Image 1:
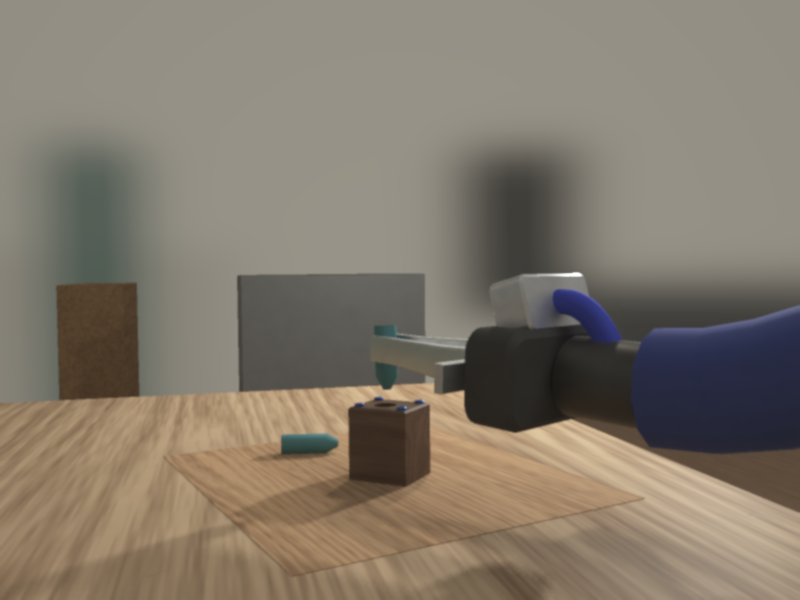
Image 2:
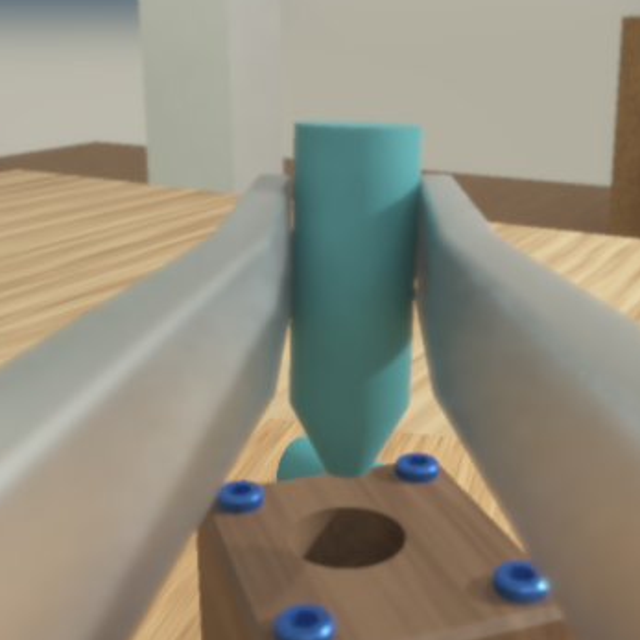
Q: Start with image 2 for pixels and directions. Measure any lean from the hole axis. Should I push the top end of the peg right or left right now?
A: Left
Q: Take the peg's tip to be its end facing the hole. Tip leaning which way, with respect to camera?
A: Toward the camera.
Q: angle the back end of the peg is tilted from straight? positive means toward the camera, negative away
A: -4.0°
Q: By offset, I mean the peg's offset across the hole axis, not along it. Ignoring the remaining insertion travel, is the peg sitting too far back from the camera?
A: No.
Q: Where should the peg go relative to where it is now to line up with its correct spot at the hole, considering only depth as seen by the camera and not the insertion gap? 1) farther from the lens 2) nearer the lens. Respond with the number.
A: 1
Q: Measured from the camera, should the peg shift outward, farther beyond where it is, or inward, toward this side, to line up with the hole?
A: Outward
